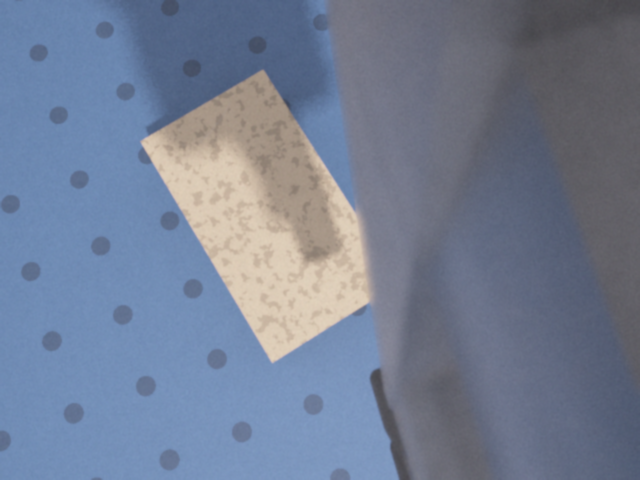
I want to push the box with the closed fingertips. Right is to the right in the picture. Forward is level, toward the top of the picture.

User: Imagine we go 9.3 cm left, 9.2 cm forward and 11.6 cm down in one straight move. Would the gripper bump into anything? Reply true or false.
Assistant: true
